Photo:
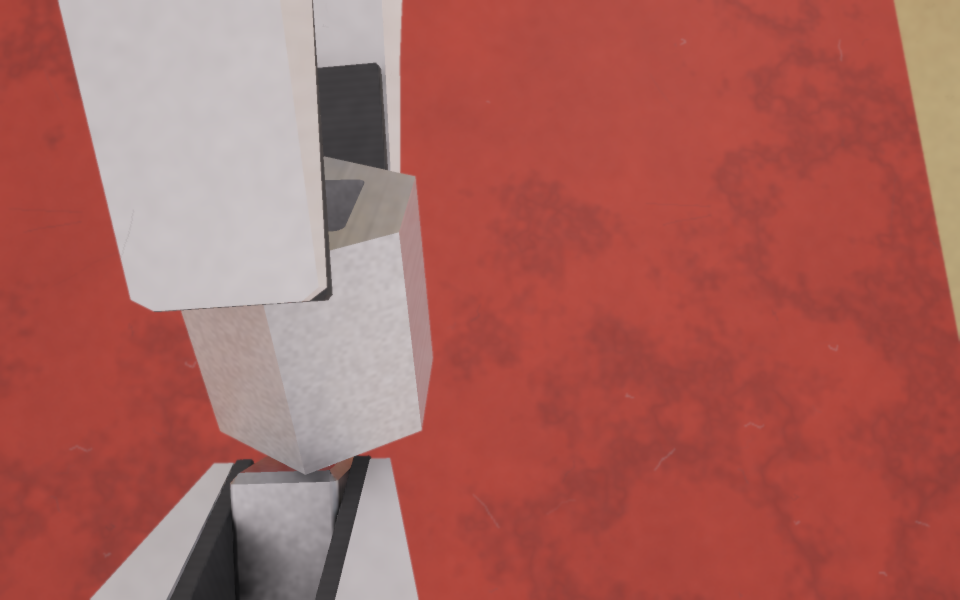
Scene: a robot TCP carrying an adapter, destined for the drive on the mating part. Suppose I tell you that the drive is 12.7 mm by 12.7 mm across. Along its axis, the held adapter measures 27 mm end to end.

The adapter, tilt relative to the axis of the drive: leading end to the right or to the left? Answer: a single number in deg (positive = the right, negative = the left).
+7

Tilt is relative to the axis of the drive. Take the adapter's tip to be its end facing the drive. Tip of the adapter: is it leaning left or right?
Right.

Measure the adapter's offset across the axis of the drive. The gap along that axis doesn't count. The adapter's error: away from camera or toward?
Away from the camera.

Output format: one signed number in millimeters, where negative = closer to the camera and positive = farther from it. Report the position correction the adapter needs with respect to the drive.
-2.8

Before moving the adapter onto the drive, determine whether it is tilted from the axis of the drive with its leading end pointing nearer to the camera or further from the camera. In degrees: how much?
32° further

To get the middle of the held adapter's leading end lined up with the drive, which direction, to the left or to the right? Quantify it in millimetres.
4.5 mm left

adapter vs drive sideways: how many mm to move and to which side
4.5 mm, left
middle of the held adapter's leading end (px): (333, 394)
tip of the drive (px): (299, 460)
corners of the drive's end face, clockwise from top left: (238, 473), (272, 452), (352, 449), (330, 470)
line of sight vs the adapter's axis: 51°
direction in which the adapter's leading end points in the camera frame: [0.04, 0.84, 0.54]
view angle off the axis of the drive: 78°
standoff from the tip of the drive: 7.5 mm
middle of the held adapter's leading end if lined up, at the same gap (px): (296, 399)
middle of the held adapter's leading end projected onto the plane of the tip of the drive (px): (335, 452)
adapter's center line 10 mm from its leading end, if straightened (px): (329, 316)
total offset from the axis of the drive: 5.3 mm
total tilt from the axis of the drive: 32°
